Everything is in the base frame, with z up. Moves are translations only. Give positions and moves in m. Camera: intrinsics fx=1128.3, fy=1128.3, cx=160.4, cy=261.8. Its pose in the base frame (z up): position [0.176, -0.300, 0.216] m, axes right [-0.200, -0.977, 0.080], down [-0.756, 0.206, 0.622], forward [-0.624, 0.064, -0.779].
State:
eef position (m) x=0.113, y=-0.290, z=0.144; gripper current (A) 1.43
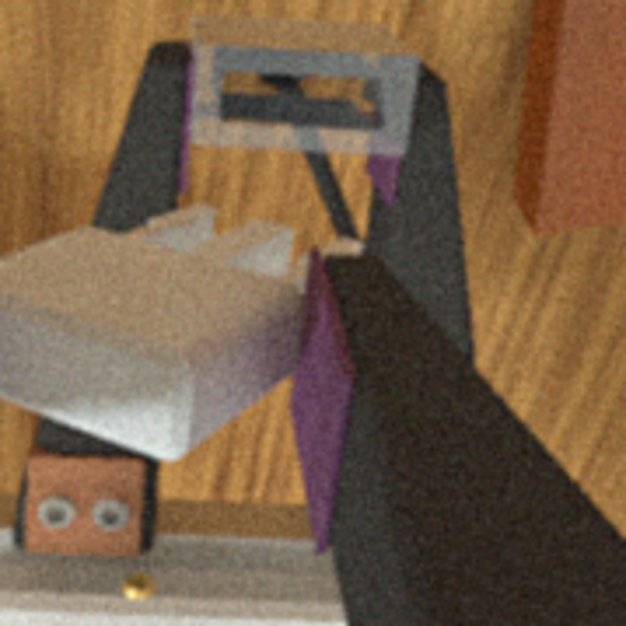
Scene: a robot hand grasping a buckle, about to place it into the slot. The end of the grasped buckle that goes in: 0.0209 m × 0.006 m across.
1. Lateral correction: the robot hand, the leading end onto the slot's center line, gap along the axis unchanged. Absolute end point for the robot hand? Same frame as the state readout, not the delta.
x=0.118, y=-0.299, z=0.142
